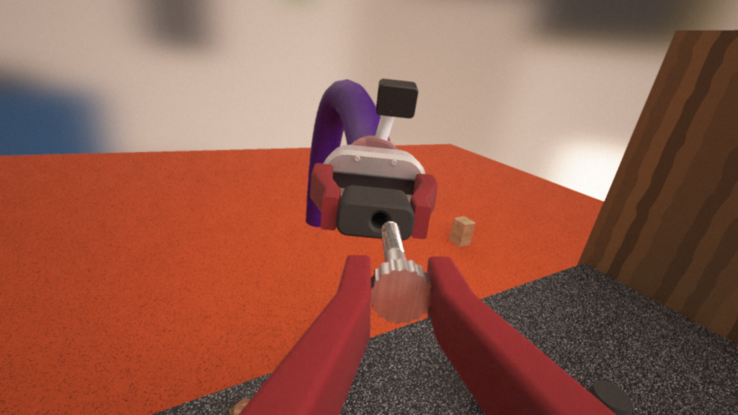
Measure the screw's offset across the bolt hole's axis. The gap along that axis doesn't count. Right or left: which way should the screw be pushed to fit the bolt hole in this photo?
It should be pushed to the left.

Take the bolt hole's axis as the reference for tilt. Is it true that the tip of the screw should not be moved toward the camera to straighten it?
Yes

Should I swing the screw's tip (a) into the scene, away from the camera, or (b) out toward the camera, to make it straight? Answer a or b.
a

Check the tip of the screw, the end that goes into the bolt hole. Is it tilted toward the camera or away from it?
Toward the camera
